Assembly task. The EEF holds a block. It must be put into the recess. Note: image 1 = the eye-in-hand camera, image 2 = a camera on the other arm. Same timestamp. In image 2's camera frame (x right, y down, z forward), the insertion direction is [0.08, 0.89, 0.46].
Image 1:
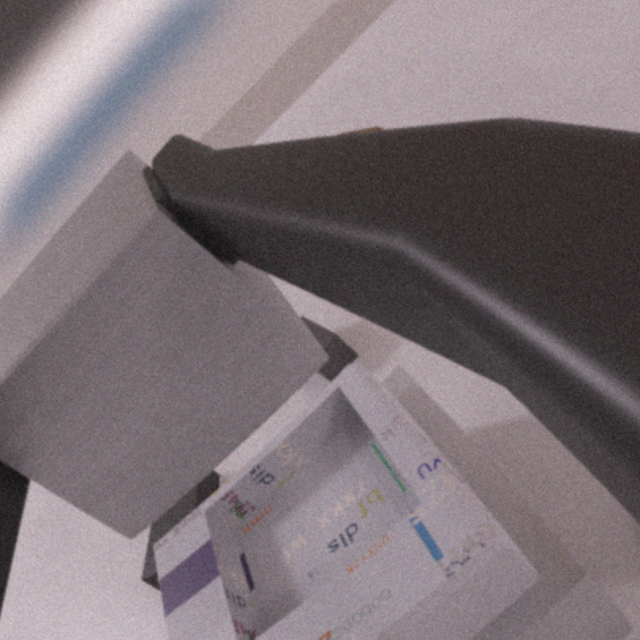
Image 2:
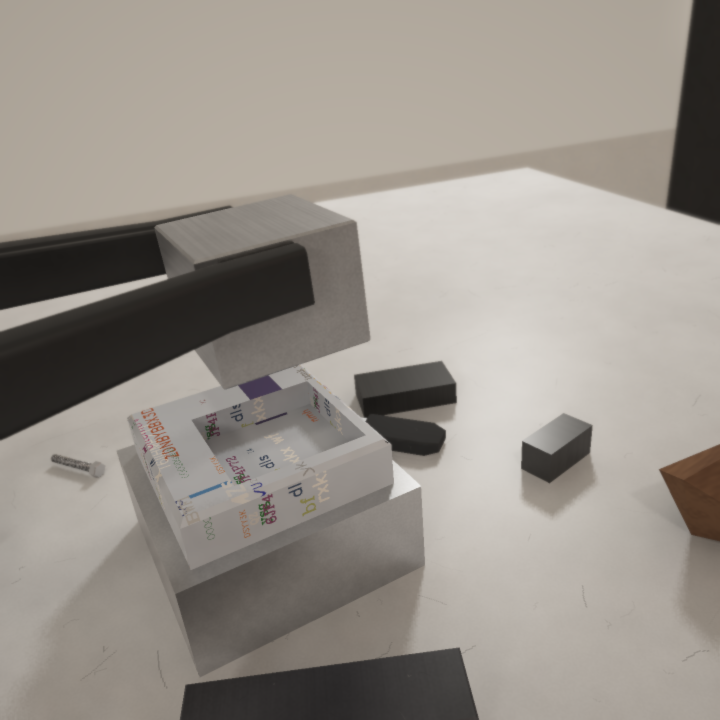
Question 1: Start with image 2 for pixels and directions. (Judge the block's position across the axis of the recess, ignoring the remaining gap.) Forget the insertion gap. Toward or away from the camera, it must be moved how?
Away from the camera
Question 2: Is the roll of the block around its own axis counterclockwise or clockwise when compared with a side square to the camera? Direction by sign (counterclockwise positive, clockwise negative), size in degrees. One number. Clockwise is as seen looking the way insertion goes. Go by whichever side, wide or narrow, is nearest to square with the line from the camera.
+16
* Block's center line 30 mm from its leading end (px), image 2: (253, 243)
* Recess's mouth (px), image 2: (275, 427)
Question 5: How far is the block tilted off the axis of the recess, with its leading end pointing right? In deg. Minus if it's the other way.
+2
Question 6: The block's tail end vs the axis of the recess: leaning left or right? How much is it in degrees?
Left, 2°
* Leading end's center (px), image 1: (204, 388)
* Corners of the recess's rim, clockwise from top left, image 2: (191, 419), (307, 381), (365, 435), (234, 486)
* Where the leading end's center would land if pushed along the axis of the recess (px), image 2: (288, 437)
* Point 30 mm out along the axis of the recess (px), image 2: (261, 347)
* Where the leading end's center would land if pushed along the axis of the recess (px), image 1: (323, 480)
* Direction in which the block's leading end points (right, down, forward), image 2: [0.11, 0.88, 0.46]
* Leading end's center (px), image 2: (272, 338)
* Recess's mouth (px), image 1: (296, 510)
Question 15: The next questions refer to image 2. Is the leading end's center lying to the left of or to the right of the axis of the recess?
Right
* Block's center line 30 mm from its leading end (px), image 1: (79, 292)
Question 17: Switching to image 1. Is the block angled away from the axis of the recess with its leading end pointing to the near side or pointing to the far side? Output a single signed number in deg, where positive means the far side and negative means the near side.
+1
